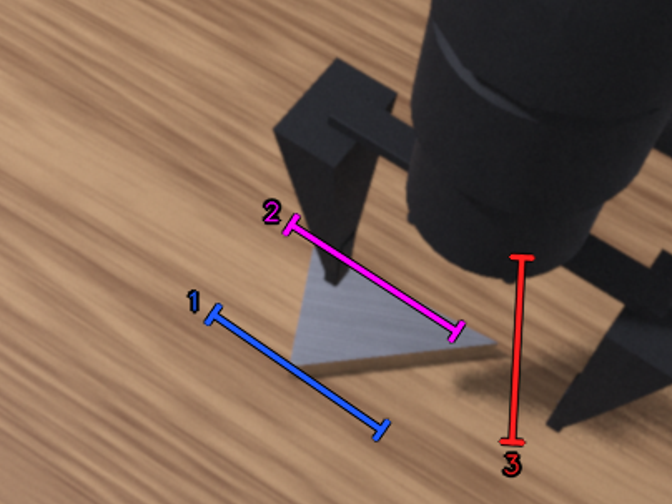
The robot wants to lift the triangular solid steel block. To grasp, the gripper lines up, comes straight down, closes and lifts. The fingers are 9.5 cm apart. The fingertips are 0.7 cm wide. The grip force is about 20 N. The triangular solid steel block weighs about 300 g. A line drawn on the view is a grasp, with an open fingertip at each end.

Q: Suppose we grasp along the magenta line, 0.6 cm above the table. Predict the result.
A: A finger hits the triangular solid steel block on the way in.
